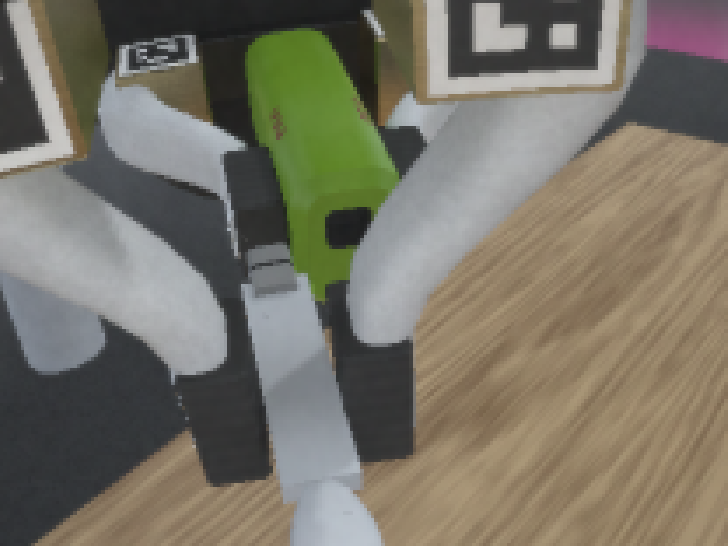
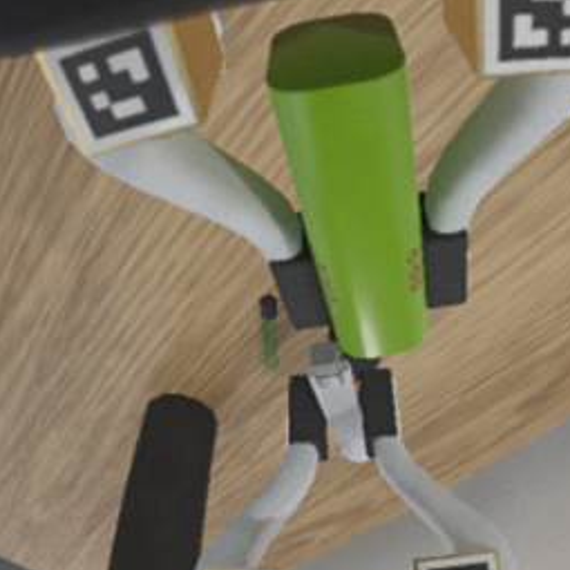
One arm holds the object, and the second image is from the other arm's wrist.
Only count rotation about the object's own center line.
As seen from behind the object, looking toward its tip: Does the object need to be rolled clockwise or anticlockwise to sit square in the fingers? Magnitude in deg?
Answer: 2° anticlockwise
